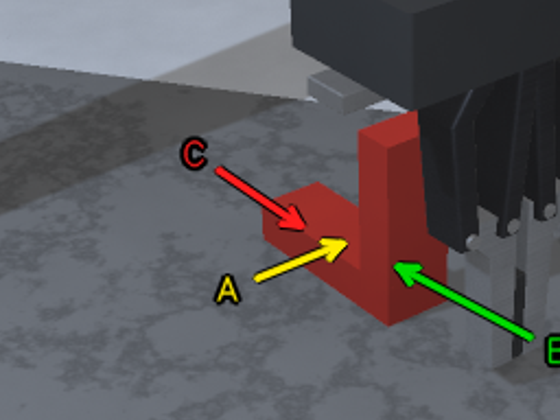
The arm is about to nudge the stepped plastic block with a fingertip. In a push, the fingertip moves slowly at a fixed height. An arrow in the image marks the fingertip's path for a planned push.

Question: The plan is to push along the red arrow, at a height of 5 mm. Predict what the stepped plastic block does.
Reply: It slides along with almost no turn.
